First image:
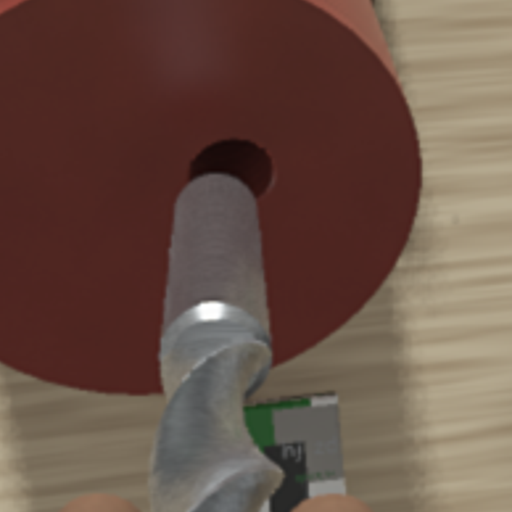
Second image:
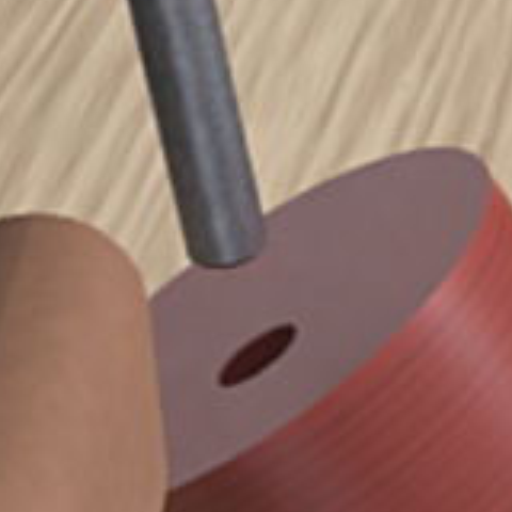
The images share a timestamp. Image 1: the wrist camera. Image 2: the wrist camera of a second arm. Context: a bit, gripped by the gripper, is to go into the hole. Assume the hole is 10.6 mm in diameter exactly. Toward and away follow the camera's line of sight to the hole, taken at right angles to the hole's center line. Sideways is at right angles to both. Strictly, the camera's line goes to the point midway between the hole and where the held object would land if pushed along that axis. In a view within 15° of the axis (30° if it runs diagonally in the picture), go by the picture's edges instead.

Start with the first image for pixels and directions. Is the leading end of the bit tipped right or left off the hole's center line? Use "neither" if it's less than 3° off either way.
neither

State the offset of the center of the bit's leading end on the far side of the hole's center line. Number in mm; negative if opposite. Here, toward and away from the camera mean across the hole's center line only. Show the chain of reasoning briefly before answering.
The first image: leading end at (216,211), hole at (231,175)
The second image: leading end at (229,254), hole at (256,355)
Let g be the gap along the axis, d the offset away from the first image's camera, and s the offset to the right in the first image
s ≈ -2.5 mm
In the first image it looks 3.9 mm out along the axis: 0.6 g + 0.8 d + 0.01 s = 3.9
In the second image it looks 11.2 mm out along the axis: 0.94 g + 0.15 d - 0.3 s = 11.2
Solving: g = 11.7 mm, d = -3.9 mm
So: -3.9

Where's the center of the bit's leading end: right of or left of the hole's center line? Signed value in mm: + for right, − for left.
-2.5

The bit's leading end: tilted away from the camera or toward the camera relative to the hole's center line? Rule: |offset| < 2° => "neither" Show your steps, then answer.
If it were straight, the bit would be seen about 38° from end-on
It's seen about 15° from end-on
Its rear end leans 38 - 15 = 23° toward the camera, so its leading end points away from the camera
So: Away
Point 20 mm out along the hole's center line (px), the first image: (249,278)
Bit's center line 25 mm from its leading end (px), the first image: (216,276)
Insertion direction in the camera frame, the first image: [-0.10, -0.77, 0.63]
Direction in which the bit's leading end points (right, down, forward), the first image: [0.00, -0.48, 0.88]
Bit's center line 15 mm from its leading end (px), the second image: (202,135)
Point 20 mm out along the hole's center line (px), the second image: (156,223)
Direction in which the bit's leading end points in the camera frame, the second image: [0.14, 0.88, 0.45]
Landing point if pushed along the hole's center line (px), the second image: (286,330)
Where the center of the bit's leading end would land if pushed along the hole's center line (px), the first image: (206,154)

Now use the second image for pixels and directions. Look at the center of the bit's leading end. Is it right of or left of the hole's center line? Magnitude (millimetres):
4.5 mm right

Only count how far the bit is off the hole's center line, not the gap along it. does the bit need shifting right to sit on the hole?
no
